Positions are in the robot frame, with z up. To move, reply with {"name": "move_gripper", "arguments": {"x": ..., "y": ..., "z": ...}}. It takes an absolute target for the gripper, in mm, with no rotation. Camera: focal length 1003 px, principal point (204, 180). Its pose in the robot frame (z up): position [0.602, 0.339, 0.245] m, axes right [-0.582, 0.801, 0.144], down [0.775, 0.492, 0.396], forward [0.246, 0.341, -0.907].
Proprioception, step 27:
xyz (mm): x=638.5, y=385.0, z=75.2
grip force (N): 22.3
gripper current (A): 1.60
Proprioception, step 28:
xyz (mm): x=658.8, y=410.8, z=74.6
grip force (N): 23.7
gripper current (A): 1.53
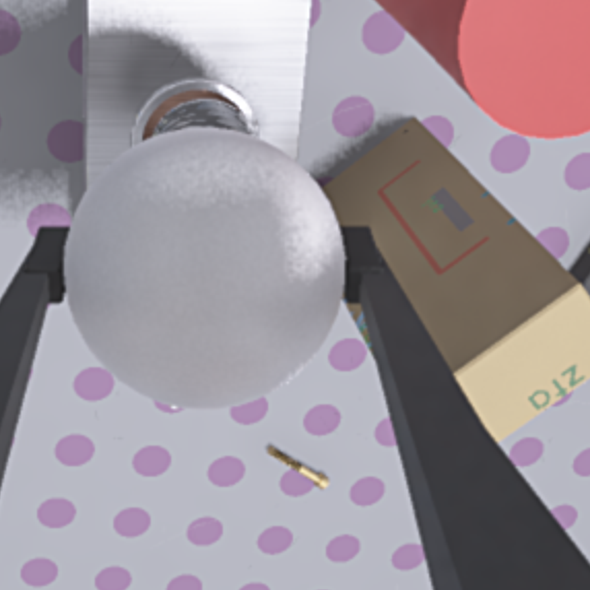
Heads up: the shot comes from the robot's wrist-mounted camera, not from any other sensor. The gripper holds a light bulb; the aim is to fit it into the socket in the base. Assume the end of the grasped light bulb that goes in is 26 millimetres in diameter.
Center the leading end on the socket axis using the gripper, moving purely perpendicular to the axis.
{"name": "move_gripper", "arguments": {"x": 662.0, "y": 413.3, "z": 74.6}}
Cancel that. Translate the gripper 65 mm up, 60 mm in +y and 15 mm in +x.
{"name": "move_gripper", "arguments": {"x": 673.8, "y": 470.8, "z": 139.6}}
